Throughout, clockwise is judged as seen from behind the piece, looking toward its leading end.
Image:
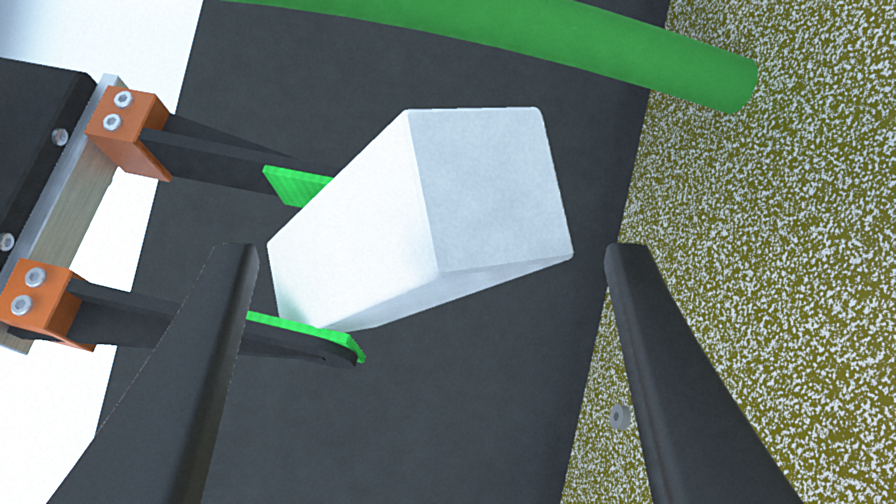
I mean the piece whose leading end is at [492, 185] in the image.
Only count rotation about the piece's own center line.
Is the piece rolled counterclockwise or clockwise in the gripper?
Clockwise
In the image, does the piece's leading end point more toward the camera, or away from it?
Toward
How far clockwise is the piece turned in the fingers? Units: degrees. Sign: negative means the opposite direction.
29
